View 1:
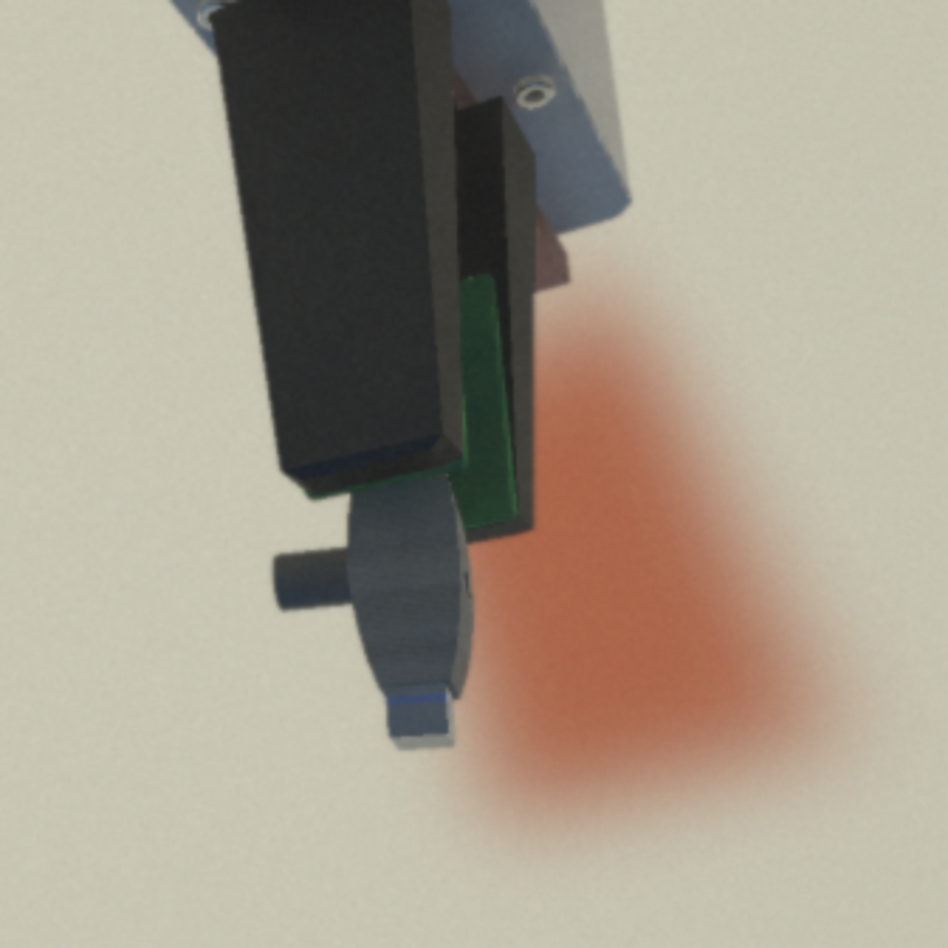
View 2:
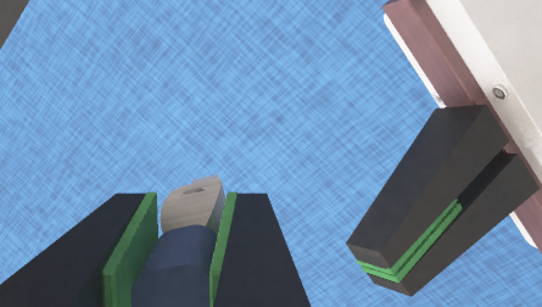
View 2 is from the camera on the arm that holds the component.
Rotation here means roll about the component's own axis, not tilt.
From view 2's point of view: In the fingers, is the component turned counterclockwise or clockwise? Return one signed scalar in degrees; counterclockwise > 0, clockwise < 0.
12.7

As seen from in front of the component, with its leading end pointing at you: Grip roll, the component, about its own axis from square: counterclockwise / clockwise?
clockwise

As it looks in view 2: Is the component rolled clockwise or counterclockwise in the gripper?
counterclockwise

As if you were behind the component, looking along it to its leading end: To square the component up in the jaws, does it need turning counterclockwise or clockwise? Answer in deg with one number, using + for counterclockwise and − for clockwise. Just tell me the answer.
-12.7
